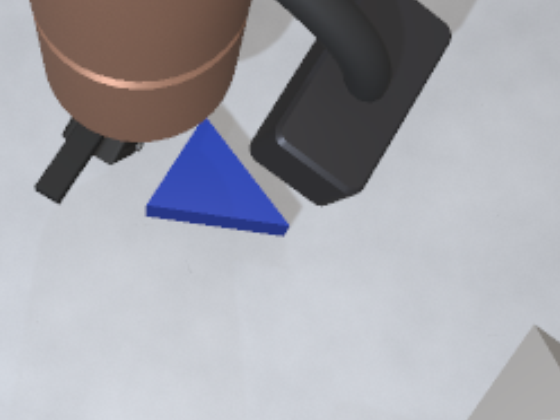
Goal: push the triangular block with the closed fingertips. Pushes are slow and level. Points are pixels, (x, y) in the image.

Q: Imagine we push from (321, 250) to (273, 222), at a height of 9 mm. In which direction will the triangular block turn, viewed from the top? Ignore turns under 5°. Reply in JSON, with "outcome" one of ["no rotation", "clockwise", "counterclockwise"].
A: {"outcome": "no rotation"}
